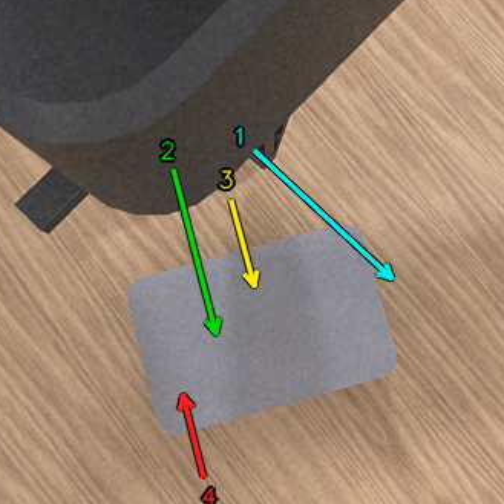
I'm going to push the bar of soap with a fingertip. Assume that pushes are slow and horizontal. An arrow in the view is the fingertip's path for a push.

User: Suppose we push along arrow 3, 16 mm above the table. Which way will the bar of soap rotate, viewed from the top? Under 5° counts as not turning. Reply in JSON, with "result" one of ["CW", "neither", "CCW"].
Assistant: {"result": "neither"}
